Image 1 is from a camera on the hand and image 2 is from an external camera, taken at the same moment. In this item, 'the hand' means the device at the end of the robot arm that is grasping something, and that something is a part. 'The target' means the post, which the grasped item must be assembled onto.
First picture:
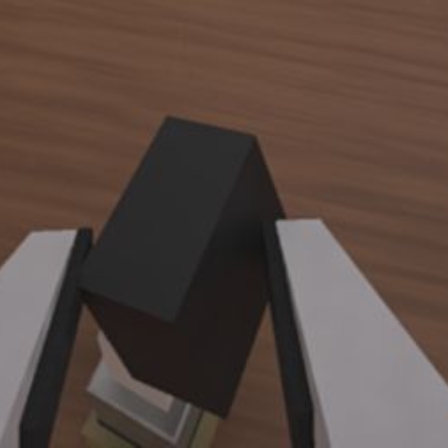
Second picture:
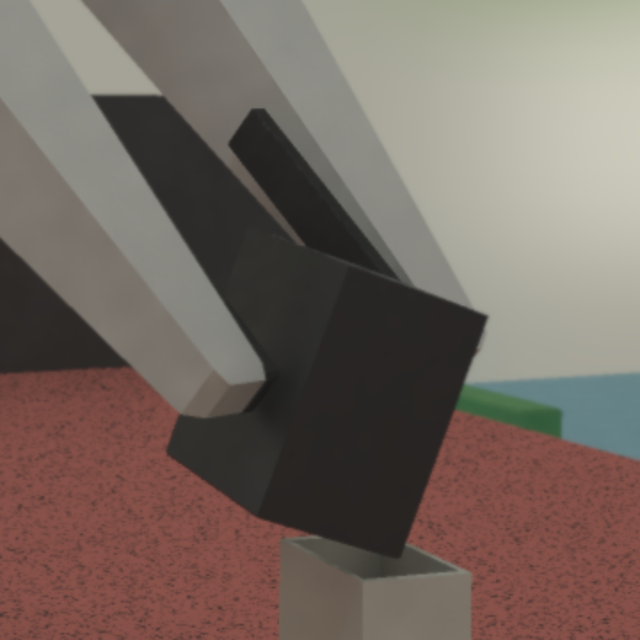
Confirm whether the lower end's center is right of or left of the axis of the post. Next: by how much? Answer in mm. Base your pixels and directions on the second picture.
Left, 10 mm
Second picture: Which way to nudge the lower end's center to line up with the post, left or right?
Right
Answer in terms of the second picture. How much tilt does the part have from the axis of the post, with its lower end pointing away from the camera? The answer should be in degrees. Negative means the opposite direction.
-4
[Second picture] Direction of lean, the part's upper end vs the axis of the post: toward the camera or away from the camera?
Away
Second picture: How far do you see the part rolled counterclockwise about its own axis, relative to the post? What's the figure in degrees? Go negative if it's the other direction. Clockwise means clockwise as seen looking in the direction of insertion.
+1
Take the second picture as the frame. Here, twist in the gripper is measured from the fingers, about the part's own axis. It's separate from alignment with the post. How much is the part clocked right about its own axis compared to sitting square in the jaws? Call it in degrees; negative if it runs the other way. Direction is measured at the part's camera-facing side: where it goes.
-28
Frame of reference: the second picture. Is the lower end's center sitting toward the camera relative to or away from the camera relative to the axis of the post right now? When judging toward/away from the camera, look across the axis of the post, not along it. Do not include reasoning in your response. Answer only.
Toward
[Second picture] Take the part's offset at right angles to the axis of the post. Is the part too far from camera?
No
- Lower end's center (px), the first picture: (217, 303)
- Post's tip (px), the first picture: (163, 281)
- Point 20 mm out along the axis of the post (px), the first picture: (158, 235)
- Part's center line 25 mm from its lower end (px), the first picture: (172, 211)
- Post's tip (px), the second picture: (372, 555)
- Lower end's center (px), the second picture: (277, 505)
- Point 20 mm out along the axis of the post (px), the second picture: (375, 370)
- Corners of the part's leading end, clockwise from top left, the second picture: (164, 453), (296, 493), (399, 560), (256, 518)
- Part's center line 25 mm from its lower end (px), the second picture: (359, 283)
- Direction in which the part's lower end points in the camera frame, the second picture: [-0.34, 0.94, -0.03]
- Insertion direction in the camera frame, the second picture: [-0.02, 1.00, 0.06]
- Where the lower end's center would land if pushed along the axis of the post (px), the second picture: (277, 561)
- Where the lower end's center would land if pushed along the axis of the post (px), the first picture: (217, 315)
